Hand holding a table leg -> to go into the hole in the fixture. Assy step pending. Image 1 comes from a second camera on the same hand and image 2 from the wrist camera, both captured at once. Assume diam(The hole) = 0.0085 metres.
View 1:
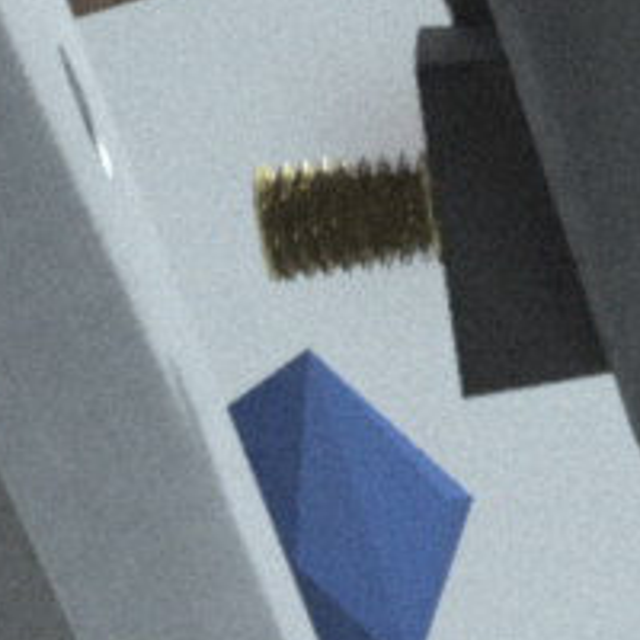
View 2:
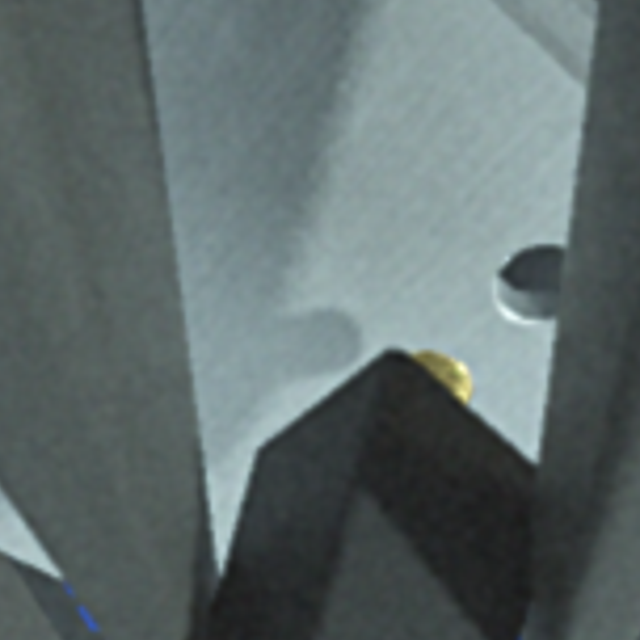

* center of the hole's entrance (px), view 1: (85, 111)
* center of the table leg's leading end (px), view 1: (263, 226)
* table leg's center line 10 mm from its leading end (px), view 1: (415, 208)
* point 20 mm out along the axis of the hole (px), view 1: (377, 23)
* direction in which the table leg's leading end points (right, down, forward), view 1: [-0.99, 0.13, -0.08]
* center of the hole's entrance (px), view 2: (541, 285)
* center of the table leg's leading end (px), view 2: (432, 381)
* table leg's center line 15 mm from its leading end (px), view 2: (397, 503)
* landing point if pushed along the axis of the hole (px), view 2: (430, 318)
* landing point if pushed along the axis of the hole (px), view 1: (140, 265)

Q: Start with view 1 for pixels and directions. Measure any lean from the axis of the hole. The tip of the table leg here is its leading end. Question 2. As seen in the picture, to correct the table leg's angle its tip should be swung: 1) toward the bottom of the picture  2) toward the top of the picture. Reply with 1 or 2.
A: 1

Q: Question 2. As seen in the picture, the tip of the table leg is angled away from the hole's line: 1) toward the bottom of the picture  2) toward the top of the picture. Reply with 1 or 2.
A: 2

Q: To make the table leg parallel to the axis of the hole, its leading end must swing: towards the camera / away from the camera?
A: towards

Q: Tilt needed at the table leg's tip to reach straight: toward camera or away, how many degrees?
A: Toward, 7.9°

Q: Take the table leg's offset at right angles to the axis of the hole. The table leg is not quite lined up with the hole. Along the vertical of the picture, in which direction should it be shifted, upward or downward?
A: Upward

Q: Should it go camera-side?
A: No.

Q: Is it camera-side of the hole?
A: Yes.
